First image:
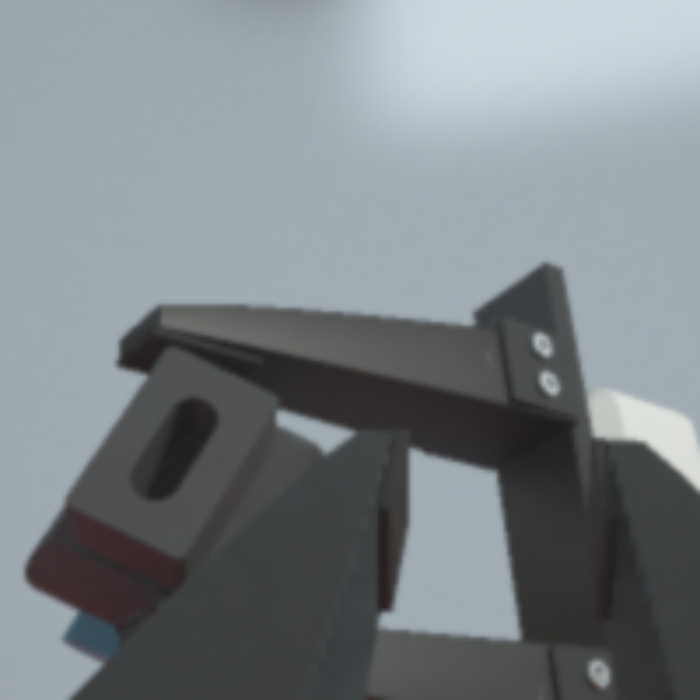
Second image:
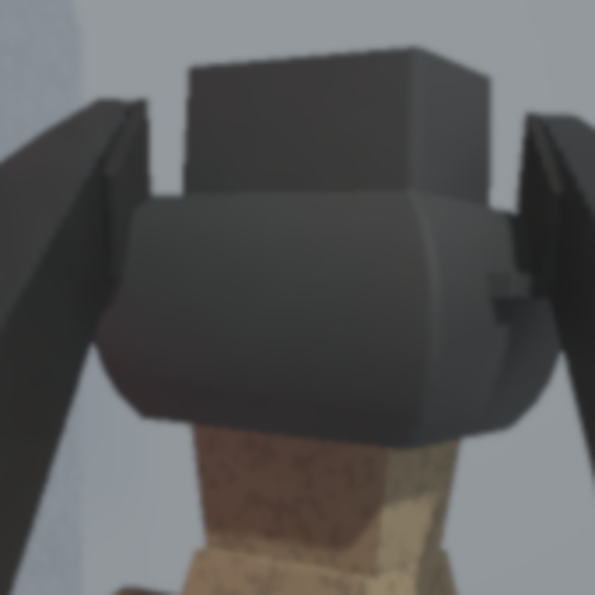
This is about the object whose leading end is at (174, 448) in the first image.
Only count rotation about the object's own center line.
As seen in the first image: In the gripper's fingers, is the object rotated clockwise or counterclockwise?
Clockwise
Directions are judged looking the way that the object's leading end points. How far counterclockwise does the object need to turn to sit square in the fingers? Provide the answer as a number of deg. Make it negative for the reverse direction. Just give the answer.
-31
